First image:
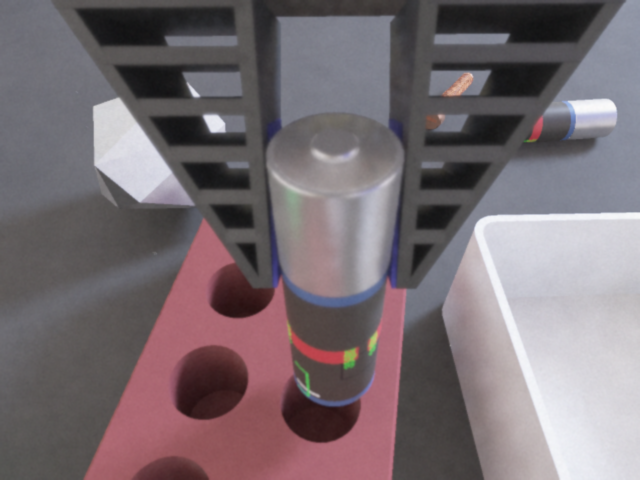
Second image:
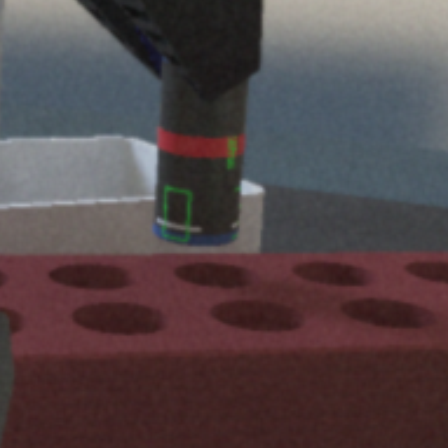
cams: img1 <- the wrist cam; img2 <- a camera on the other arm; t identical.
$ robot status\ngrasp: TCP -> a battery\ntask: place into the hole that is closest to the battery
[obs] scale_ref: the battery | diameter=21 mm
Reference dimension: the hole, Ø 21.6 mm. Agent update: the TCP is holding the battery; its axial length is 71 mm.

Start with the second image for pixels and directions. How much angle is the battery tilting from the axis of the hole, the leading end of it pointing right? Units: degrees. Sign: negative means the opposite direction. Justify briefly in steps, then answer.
Leading end at (195,234)
30 mm back along its center line: (202,114)
If it were straight, that would be at (202,113)
The difference has a component of 0.2 px right
At about 4.15 px/mm, that's 0.2 / 4.15 = 0.0 mm
Its tail end leans asin(0.0 / 30) = 0° that way
Answer: 0
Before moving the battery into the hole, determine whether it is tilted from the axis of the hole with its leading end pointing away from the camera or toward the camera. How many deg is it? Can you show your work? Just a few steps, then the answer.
If it were straight, the battery would be seen about 76° from end-on
It's seen about 73° from end-on
Its tail end leans 76 - 73 = 3° toward the camera, so its leading end points away from the camera
Answer: away, 3°
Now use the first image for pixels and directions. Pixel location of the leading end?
(333,367)
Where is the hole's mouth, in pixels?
(320,401)
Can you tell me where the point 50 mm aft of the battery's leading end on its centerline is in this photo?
(334,237)
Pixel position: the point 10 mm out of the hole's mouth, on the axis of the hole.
(321,385)
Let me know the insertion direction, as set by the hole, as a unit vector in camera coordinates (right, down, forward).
[-0.03, 0.65, 0.76]
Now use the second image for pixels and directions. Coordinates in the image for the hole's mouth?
(217,275)
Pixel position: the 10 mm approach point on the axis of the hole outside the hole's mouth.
(219,235)
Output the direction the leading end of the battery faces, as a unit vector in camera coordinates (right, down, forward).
[-0.05, 0.98, 0.17]
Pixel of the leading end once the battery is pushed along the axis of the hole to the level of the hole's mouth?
(192,272)
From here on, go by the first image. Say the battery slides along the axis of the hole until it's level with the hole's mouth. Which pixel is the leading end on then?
(332,383)
